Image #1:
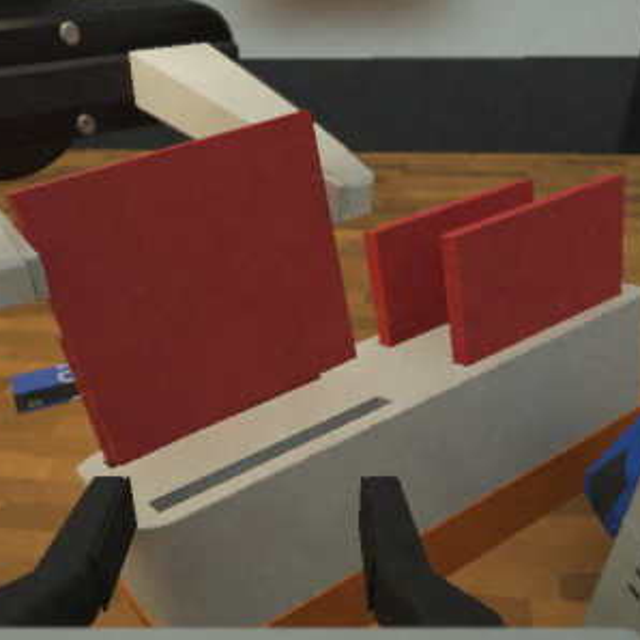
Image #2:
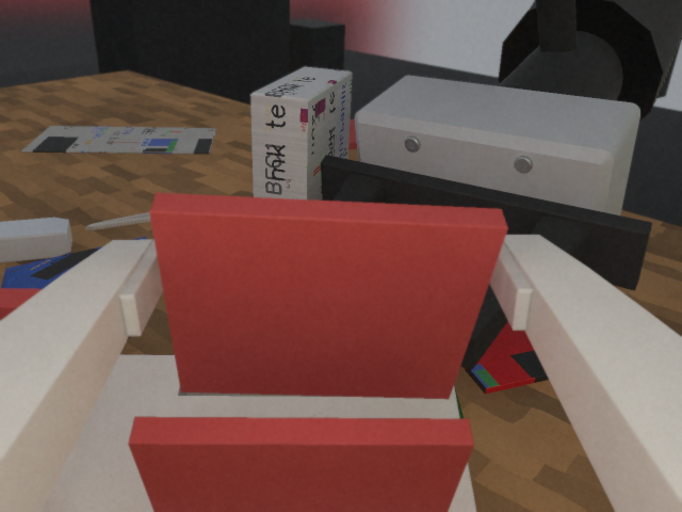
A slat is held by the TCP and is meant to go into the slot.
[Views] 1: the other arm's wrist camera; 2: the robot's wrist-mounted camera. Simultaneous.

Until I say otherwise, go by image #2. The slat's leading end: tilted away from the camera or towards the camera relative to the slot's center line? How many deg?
0.9 degrees towards
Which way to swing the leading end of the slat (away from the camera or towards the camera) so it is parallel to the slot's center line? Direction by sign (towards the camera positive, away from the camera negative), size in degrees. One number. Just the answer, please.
-0.9
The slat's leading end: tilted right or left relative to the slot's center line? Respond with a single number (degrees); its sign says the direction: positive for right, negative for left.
-1.6
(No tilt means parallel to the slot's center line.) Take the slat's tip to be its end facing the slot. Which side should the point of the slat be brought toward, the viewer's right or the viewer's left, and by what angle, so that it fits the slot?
The viewer's right, 1.6°
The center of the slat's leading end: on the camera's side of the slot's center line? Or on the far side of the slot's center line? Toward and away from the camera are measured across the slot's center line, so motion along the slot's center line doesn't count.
camera's side
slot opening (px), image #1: x=278, y=448
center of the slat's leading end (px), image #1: x=242, y=405
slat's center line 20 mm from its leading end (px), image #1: x=215, y=310
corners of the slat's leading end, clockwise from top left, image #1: x=113, y=459, x=344, y=353, x=357, y=357, x=121, y=467
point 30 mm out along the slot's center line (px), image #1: x=243, y=304
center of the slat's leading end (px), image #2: x=317, y=386
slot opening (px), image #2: x=305, y=385
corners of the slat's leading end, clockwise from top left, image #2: x=184, y=373, x=445, y=380, x=448, y=399, x=181, y=392
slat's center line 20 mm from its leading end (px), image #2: x=322, y=325
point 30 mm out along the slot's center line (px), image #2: x=306, y=298
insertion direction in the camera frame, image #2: [-0.05, 0.71, 0.70]
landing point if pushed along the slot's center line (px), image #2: x=316, y=410
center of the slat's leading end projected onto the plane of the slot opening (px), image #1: x=253, y=445
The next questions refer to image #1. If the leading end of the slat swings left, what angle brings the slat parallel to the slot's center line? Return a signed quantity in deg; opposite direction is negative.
1.1
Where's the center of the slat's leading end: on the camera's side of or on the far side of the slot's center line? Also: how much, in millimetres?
5 mm to the far side
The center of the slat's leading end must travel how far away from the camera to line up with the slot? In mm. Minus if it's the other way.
-5
